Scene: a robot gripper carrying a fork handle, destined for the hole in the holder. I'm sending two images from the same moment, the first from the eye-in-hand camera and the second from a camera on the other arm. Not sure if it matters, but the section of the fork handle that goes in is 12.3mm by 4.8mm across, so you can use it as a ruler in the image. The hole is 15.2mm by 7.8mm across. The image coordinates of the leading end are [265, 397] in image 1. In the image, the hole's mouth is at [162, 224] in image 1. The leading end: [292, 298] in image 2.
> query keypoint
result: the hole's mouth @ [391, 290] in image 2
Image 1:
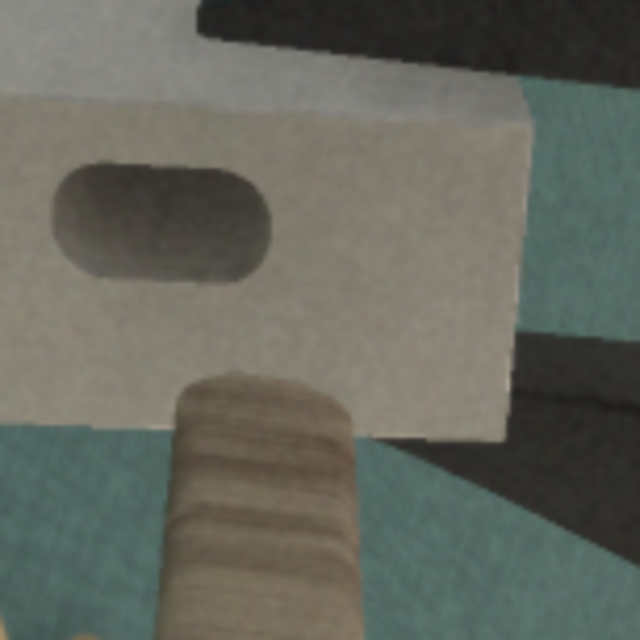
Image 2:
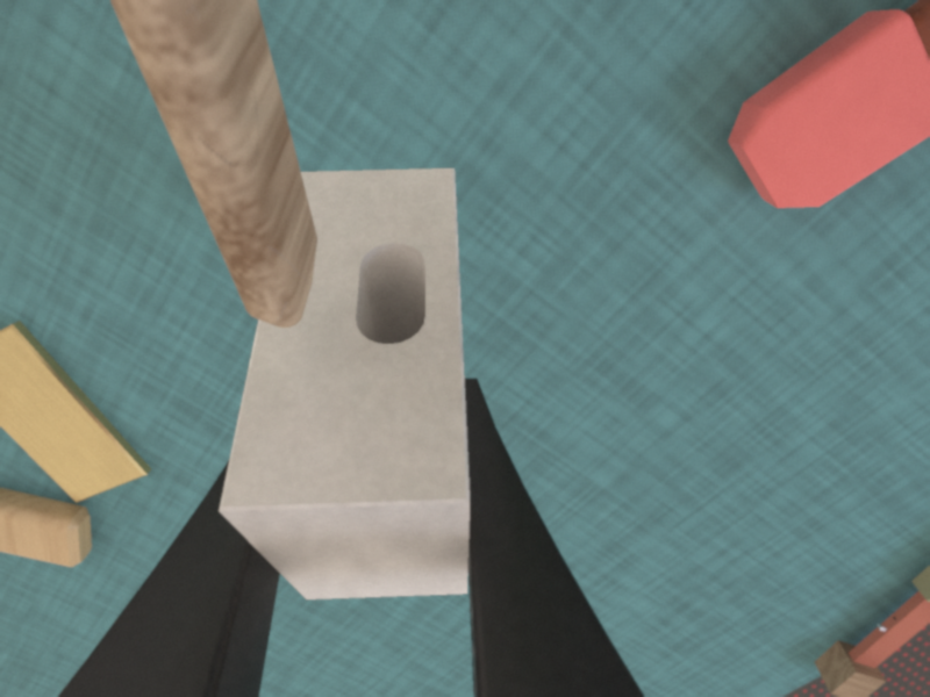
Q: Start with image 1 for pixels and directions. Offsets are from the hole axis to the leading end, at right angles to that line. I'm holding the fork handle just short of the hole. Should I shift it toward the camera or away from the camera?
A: I should shift it toward the camera.
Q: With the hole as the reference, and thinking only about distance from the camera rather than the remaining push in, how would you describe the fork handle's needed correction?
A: Closer to the camera
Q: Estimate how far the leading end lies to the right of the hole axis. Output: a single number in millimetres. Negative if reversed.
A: +7
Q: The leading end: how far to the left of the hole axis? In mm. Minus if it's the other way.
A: -7
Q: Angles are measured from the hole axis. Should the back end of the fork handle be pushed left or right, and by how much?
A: Right, 2°
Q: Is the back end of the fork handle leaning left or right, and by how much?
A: Left, 2°
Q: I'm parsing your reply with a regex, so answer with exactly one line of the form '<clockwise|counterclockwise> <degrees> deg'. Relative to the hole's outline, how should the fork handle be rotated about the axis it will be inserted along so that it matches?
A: counterclockwise 5 deg
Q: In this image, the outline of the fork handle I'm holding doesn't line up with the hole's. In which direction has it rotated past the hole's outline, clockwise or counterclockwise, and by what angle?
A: Clockwise, 5°.
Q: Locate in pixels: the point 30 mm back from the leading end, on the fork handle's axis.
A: [261, 608]
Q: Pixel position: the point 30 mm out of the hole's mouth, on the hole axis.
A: [161, 412]
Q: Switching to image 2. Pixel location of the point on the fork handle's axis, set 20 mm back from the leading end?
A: [228, 108]
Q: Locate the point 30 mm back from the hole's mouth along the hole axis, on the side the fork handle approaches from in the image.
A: [351, 22]
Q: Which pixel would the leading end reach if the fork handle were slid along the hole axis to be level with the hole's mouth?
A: [308, 341]
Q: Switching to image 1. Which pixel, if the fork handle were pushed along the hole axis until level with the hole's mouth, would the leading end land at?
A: [262, 354]
